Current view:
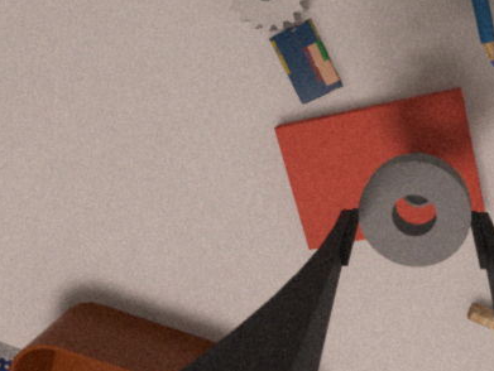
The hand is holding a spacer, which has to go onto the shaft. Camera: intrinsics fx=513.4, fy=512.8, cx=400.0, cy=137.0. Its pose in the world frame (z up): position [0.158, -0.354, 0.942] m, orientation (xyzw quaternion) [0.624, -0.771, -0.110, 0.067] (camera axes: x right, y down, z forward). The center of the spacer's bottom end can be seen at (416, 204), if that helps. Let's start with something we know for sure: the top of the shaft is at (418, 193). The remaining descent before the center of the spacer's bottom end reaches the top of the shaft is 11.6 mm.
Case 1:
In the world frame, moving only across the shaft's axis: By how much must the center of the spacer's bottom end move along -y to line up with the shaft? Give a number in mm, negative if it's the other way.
0.9

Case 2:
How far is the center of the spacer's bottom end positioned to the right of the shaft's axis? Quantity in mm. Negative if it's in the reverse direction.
-0.8

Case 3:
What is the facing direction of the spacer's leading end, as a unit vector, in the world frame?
[-0.02, -0.09, -1.00]

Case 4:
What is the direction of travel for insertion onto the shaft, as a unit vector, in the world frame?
[0.00, 0.00, -1.00]

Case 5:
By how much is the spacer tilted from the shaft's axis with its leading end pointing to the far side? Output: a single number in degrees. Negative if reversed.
0.1

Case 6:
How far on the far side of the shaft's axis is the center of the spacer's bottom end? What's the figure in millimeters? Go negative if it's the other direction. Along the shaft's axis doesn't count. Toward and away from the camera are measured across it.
0.6
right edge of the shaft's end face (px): (431, 193)
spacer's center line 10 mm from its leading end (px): (414, 213)
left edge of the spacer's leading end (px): (363, 202)
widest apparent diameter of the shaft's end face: 25 px
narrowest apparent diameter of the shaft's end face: 24 px
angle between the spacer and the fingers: 5.5 deg
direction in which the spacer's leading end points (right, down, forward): [0.12, -0.25, 0.96]
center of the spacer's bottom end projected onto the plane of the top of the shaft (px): (416, 194)
